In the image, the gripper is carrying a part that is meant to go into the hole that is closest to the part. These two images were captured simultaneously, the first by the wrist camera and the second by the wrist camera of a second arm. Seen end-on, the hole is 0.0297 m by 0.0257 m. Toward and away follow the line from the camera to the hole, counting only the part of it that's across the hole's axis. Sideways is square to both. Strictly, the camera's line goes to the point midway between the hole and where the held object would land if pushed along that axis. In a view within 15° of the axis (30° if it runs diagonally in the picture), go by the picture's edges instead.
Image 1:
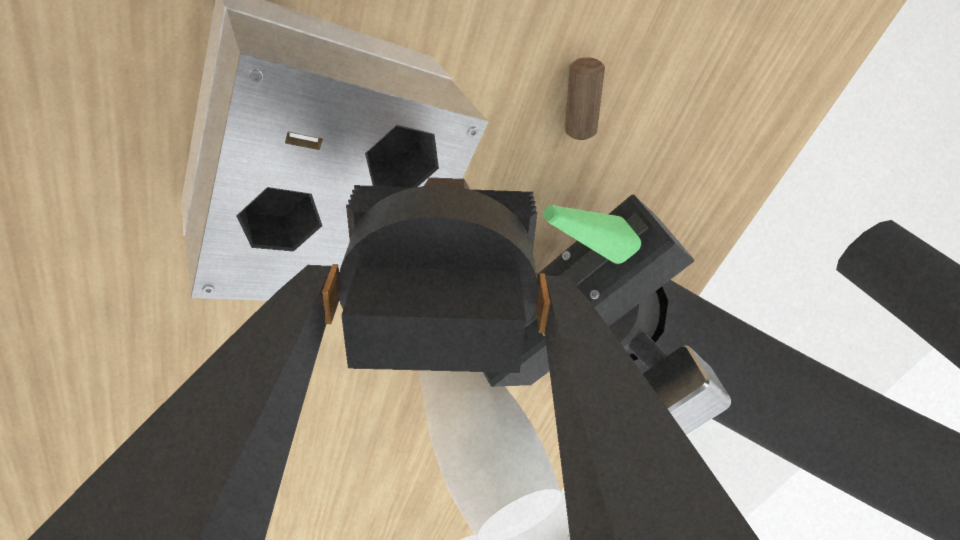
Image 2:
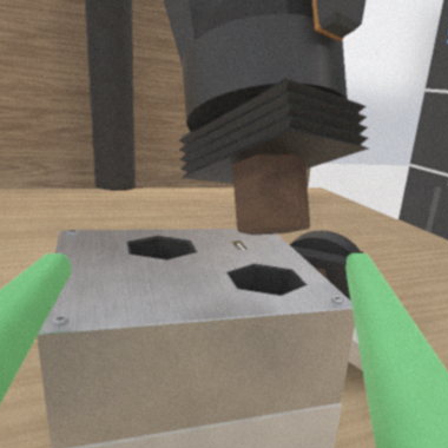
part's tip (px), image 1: [446, 203]
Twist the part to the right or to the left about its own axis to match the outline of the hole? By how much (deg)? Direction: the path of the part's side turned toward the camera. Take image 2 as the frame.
21.8° left
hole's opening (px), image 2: [266, 278]
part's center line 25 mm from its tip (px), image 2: [268, 157]
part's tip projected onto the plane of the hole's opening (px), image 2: [268, 291]
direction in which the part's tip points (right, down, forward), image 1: [-0.01, -0.56, 0.83]
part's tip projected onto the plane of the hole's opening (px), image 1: [426, 172]
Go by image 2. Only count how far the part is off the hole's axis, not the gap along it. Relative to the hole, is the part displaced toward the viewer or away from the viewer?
Toward the viewer
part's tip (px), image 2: [274, 230]
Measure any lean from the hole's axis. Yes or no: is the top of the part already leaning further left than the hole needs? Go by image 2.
yes
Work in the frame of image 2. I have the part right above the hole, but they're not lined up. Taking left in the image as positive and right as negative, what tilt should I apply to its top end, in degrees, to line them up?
-9.8°
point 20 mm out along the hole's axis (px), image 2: [271, 228]
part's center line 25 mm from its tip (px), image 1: [443, 238]
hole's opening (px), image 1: [403, 161]
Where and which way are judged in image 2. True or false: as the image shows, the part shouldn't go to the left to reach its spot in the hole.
False
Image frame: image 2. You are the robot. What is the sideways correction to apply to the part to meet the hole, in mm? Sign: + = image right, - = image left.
-1.3 mm
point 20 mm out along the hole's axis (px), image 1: [420, 189]
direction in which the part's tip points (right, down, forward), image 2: [0.08, 1.00, 0.00]
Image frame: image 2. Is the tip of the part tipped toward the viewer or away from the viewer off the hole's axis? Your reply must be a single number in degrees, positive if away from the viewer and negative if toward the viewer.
-23.2
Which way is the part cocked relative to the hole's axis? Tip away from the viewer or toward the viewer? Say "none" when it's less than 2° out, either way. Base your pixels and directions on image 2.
toward
